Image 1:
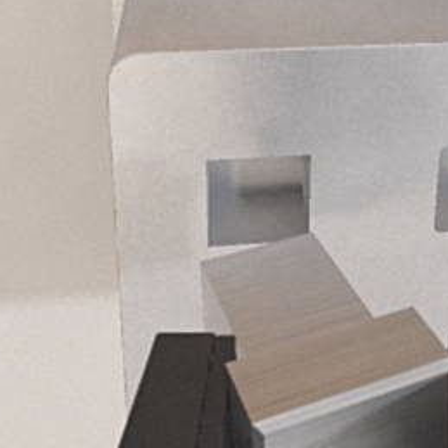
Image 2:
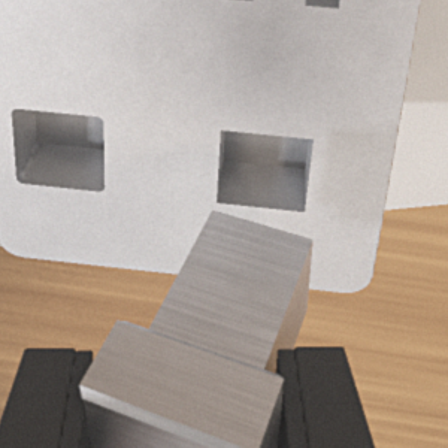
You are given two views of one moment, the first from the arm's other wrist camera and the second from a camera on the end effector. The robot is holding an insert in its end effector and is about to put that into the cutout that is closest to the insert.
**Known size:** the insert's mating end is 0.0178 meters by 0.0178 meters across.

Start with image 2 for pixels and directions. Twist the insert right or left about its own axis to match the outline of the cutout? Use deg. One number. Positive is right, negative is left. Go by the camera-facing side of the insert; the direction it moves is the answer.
1

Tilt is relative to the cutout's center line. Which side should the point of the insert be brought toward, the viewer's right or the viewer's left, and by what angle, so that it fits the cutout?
The viewer's left, 15°

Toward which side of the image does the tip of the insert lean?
Right

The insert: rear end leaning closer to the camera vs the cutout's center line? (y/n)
No

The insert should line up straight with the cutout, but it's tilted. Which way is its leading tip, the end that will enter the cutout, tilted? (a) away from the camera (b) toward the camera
b

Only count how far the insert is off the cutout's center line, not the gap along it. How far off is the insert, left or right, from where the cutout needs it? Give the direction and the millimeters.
0.9 mm right

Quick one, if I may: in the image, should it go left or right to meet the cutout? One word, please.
left
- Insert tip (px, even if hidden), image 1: [259, 295]
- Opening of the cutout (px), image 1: [258, 201]
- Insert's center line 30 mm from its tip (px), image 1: [331, 428]
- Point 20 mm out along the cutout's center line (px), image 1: [263, 278]
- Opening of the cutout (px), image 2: [263, 172]
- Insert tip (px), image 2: [261, 258]
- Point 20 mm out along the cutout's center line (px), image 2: [257, 242]
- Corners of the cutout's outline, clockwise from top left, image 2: [220, 130], [313, 139], [304, 212], [216, 203]
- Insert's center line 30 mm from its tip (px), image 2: [193, 413]
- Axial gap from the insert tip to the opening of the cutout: 2.38 cm
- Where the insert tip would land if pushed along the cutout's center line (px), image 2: [268, 172]
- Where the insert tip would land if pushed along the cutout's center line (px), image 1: [253, 201]
